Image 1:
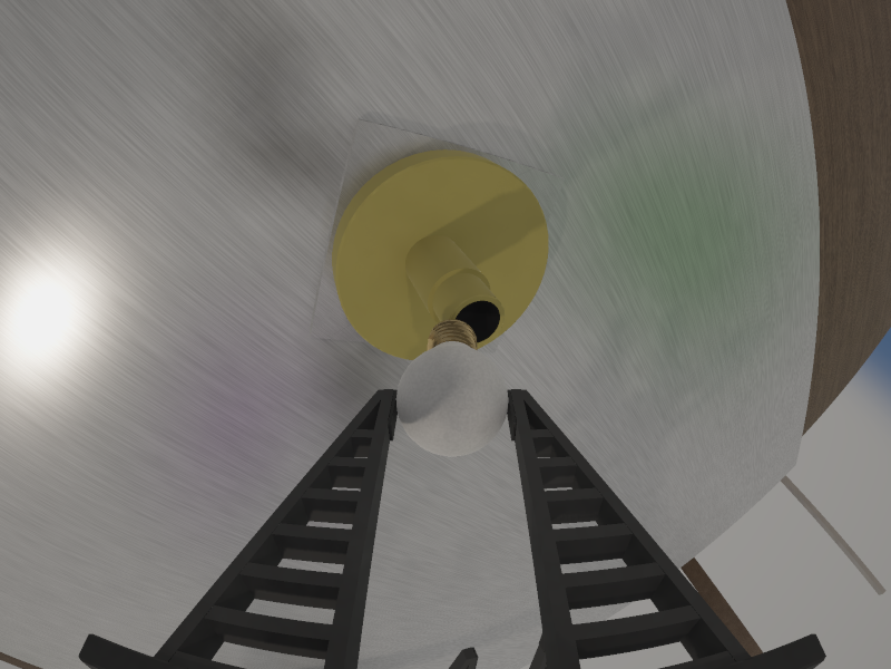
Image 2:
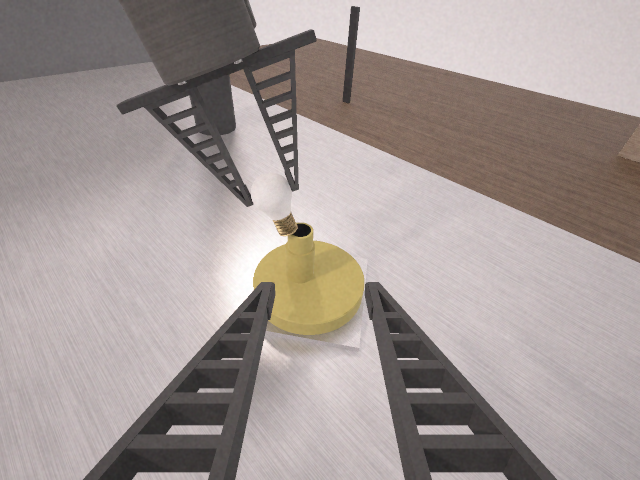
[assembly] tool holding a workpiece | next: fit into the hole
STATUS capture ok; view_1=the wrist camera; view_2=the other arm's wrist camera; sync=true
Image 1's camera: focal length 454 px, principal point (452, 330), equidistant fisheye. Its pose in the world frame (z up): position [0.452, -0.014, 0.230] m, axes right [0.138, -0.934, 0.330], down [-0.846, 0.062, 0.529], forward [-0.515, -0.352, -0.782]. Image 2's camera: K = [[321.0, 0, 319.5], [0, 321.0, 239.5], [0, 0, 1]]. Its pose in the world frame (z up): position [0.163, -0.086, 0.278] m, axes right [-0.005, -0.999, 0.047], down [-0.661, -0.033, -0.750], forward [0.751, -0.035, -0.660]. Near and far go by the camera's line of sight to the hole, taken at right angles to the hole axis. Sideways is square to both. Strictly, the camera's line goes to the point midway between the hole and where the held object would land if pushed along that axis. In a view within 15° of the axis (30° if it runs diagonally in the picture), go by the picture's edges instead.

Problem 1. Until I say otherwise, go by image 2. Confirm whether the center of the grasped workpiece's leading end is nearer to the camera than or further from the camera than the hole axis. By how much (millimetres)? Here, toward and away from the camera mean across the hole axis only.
Nearer, 4 mm

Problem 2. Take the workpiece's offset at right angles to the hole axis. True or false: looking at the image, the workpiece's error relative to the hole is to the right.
False

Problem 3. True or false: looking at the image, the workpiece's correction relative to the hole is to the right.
True

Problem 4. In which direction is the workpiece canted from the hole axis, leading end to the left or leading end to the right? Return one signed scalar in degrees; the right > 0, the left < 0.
20

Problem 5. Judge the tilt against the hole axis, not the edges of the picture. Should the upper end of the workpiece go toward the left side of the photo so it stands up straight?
No

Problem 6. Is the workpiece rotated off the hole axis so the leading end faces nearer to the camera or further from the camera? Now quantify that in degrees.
Nearer, 6°

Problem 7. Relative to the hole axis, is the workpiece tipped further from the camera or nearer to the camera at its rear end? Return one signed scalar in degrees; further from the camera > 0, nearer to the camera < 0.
6
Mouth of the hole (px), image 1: (477, 322)
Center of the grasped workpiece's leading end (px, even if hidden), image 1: (452, 339)
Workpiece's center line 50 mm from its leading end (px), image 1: (452, 431)
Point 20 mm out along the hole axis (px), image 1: (500, 354)
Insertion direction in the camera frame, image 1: [-0.33, -0.53, 0.78]
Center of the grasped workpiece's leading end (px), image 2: (288, 230)
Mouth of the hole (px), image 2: (300, 230)
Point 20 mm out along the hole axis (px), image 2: (300, 210)
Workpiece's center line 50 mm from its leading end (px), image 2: (264, 177)
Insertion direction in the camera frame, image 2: [-0.05, 0.75, 0.66]
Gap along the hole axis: 3 mm
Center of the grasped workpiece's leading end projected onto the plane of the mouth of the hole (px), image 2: (288, 233)
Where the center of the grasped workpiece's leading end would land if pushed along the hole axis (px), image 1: (449, 335)

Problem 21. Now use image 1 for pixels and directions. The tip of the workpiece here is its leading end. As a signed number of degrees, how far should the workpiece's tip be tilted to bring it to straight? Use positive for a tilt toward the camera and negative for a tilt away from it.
+16°

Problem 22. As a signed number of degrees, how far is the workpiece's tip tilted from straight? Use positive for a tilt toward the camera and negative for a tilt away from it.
-16°

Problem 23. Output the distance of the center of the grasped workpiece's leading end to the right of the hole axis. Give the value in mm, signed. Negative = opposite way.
-11

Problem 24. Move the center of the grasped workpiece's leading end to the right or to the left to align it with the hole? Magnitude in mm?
Right, 11 mm
